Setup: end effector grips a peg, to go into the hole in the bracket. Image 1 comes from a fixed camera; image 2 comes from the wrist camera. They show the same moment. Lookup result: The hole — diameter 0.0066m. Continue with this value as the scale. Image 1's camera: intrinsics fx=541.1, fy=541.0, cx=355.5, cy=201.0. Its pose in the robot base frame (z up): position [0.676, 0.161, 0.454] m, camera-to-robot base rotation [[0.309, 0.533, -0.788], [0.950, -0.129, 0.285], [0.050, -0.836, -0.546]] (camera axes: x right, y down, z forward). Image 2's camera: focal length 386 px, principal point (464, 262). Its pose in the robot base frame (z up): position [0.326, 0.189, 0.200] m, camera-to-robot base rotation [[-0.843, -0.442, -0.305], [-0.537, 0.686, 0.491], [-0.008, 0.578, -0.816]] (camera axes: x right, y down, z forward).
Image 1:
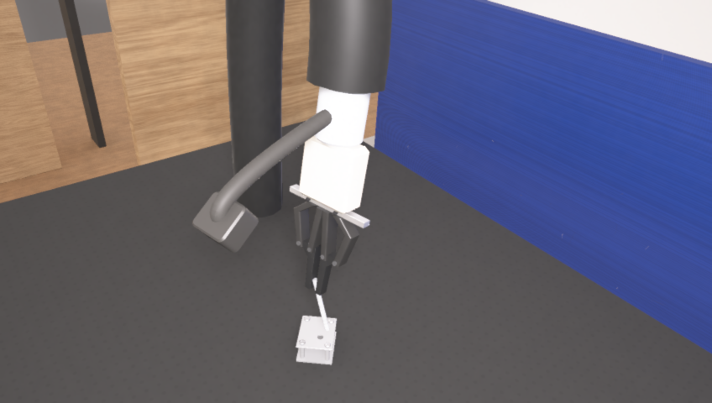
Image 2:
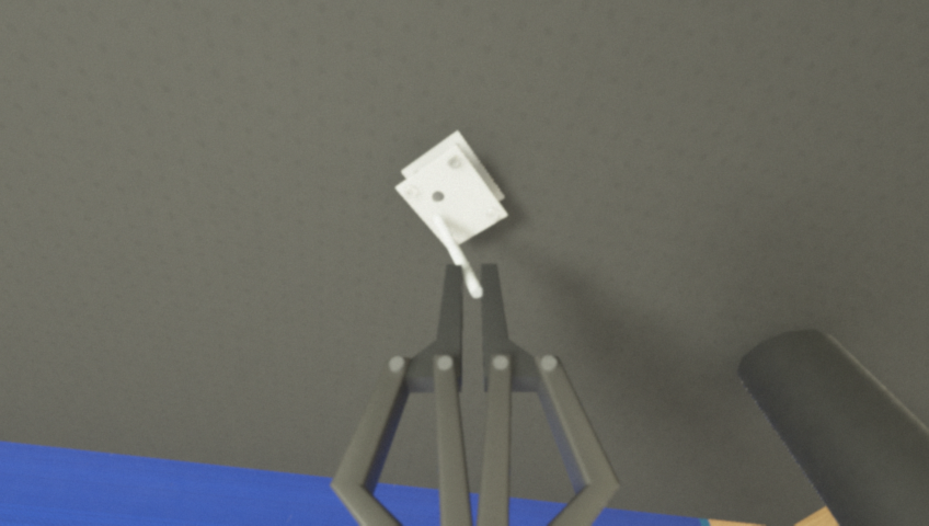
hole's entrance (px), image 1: (320, 336)
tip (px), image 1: (327, 329)
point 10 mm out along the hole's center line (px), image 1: (320, 330)
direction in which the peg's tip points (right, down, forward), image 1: [0.19, 0.91, 0.36]
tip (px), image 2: (437, 218)
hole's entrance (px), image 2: (438, 197)
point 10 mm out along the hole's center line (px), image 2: (436, 206)
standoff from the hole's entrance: 3.2 mm
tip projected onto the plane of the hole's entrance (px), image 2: (438, 215)
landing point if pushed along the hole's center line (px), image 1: (327, 331)

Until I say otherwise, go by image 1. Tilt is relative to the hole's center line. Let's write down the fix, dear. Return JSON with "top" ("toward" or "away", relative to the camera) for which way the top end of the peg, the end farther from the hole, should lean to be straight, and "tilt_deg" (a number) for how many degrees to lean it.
{"top": "toward", "tilt_deg": 12}

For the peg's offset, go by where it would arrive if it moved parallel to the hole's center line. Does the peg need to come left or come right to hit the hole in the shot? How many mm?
Left, 7.1 mm

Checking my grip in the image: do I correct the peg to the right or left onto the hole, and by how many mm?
Left, 7.1 mm

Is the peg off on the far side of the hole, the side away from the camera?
Yes
